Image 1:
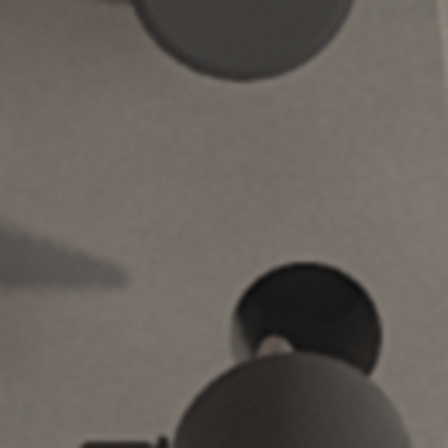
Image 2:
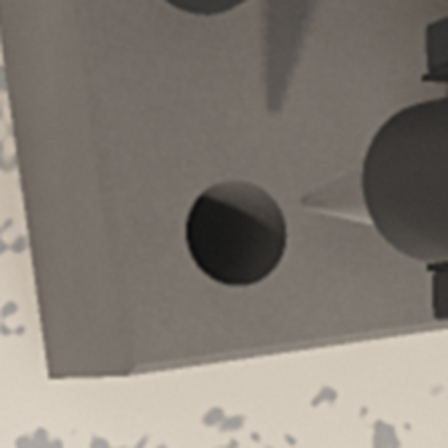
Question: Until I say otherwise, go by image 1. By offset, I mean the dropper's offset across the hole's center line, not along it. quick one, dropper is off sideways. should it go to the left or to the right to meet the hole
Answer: to the right
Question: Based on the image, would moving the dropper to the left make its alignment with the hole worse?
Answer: Yes
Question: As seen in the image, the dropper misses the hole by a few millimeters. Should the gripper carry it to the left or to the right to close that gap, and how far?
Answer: To the right, 2.5 mm
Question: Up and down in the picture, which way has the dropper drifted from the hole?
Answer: Up
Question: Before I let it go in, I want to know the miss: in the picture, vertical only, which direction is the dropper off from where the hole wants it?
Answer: Up
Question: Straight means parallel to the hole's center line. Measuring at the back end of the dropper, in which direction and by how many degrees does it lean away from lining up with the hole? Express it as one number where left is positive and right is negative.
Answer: -3°
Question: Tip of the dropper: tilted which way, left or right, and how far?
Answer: 3° to the left
